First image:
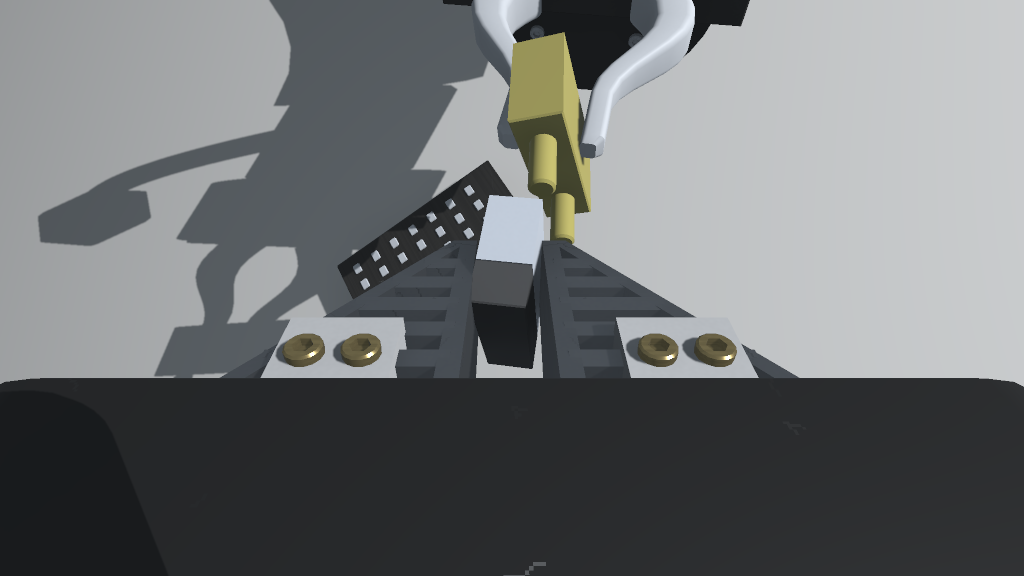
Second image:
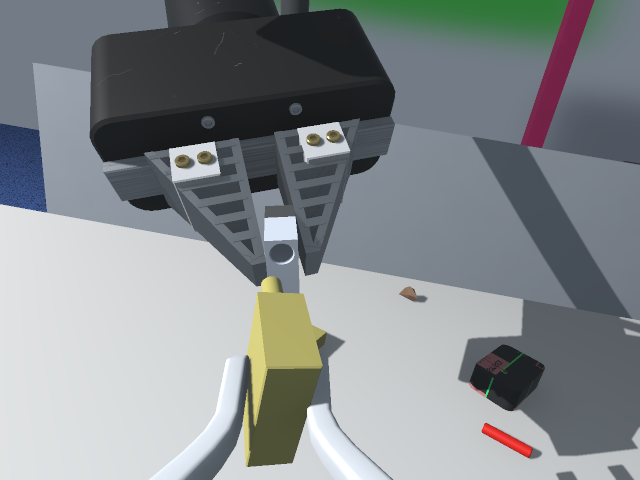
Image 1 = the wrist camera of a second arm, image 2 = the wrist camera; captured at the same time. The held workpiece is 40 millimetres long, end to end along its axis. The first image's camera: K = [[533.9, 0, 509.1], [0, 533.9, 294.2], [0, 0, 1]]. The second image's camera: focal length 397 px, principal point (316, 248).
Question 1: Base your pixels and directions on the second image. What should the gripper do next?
Swing the held workpiece's tail end 6 degrees left, pivoting on its leading end. Twist it 12 degrees counterclockwise, as seen from its tail end. Move the held workpiece 0.006 m right and 0.004 m to the near side. Then push it straight in.
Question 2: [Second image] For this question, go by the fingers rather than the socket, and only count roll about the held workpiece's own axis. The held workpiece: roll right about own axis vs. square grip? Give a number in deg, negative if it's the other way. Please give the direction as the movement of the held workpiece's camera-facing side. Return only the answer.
12
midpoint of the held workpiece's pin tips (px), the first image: (552, 218)
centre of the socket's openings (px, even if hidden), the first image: (520, 242)
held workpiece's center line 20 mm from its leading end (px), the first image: (554, 154)
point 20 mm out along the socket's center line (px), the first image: (532, 173)
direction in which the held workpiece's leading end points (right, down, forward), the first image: [-0.05, 0.89, -0.45]
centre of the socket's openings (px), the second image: (283, 281)
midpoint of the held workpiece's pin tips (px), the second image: (266, 310)
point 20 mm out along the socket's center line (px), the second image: (285, 322)
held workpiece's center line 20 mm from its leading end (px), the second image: (272, 357)
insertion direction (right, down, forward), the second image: [-0.09, -0.56, 0.83]
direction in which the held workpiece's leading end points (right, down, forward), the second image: [-0.19, -0.54, 0.82]
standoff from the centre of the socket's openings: 0.010 m
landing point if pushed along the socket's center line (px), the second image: (266, 290)
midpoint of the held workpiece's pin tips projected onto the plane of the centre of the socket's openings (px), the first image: (547, 253)
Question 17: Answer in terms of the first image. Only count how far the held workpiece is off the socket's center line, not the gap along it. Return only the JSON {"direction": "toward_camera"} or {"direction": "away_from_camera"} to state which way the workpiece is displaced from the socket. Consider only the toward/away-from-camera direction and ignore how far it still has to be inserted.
{"direction": "away_from_camera"}
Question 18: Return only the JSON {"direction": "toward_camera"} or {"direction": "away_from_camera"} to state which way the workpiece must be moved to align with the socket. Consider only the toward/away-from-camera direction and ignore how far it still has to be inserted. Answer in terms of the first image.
{"direction": "toward_camera"}
